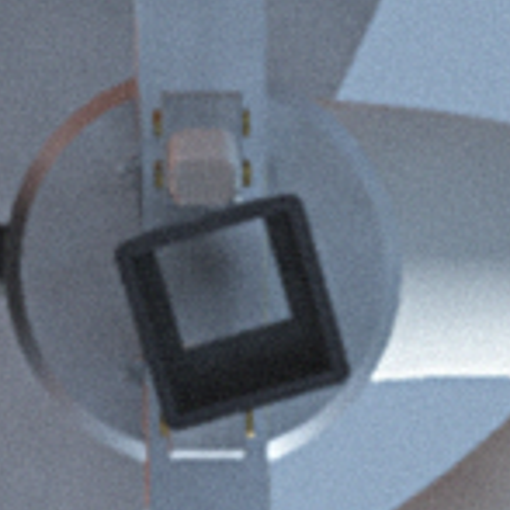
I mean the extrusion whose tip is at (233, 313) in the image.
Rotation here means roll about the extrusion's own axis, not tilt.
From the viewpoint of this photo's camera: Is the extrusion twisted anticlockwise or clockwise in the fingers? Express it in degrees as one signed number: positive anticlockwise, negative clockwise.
16

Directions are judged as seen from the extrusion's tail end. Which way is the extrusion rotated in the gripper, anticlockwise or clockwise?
clockwise

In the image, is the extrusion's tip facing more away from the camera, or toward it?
toward

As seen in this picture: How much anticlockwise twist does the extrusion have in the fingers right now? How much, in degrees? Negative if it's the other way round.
16

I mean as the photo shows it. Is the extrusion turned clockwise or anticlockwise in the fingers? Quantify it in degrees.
16° anticlockwise
